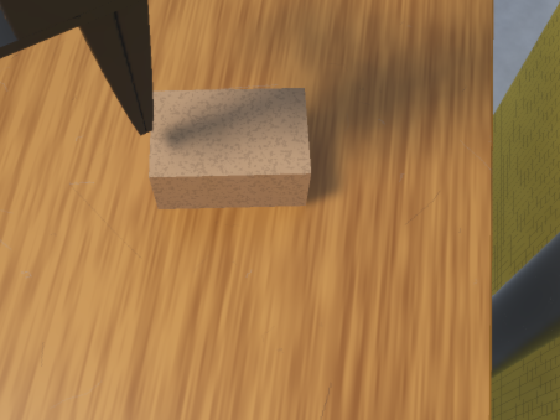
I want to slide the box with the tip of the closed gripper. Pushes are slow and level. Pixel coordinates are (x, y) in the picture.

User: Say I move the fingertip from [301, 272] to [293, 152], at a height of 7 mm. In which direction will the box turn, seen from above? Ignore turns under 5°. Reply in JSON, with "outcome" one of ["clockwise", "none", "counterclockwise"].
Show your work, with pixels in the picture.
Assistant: In the picture, it goes mostly up.
The center of mass is at [230, 149]. Projected to the push's height, it's at [230, 159].
The push's line passes right of the center of mass.
Pushing up, right of the center of mass, turns it counterclockwise.
Answer: {"outcome": "counterclockwise"}
